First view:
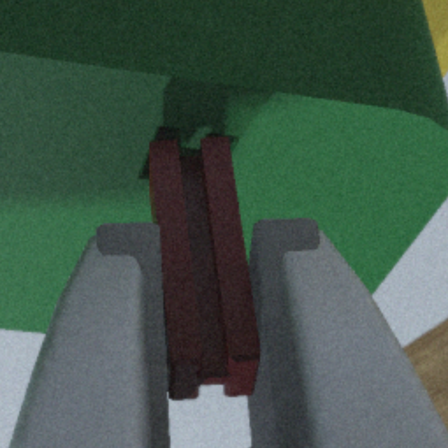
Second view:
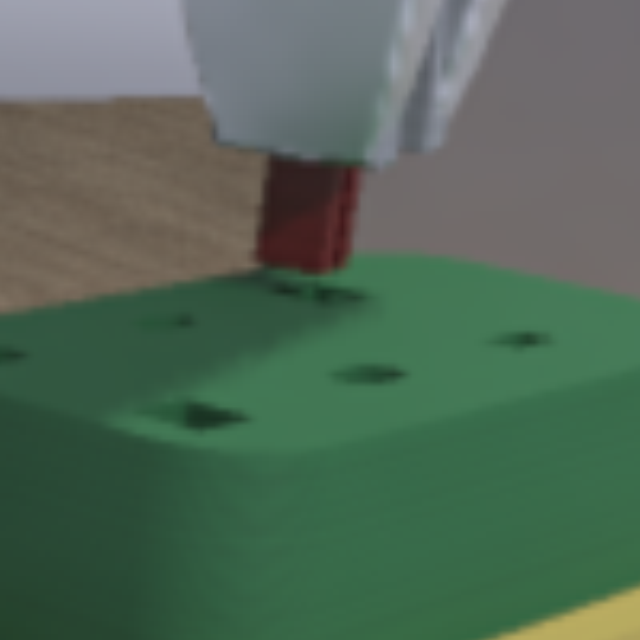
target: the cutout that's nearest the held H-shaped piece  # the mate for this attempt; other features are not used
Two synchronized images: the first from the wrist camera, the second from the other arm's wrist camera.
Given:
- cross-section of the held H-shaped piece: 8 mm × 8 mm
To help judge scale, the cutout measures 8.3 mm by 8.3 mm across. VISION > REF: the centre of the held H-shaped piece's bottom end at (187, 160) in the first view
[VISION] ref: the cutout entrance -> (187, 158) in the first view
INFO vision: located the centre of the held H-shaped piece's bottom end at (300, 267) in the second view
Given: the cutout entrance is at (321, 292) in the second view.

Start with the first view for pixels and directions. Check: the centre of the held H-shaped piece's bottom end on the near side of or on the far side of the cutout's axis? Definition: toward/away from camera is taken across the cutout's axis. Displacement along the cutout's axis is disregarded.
near side
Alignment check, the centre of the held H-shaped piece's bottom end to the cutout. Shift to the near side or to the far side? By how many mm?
far side, 2.6 mm
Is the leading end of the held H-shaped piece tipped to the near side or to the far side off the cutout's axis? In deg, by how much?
near side, 2°
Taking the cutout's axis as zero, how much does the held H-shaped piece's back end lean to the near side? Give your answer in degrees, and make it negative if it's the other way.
-2
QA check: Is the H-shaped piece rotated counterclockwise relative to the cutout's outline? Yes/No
Yes
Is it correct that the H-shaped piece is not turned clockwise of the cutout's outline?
Yes
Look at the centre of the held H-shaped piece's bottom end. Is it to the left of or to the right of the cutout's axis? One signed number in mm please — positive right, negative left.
0.0
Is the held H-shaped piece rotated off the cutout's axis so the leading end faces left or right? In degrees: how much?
left, 2°
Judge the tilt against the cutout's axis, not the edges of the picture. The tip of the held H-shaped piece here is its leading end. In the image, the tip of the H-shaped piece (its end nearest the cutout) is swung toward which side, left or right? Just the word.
left
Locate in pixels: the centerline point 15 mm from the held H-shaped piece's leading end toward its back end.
(202, 283)
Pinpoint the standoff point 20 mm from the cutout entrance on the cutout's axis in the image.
(198, 318)
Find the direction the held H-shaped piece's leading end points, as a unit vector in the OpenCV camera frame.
[-0.06, -0.82, 0.57]
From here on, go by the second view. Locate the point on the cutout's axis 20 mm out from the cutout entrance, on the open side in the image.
(339, 109)
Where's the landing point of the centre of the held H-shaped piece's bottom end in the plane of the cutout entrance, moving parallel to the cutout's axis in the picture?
(298, 289)
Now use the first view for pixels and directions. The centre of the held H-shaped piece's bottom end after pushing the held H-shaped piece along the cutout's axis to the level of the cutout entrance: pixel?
(186, 142)
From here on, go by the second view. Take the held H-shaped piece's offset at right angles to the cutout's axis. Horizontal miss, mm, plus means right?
-2.5 mm
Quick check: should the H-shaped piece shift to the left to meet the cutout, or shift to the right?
It should shift to the right.
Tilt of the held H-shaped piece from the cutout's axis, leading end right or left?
left
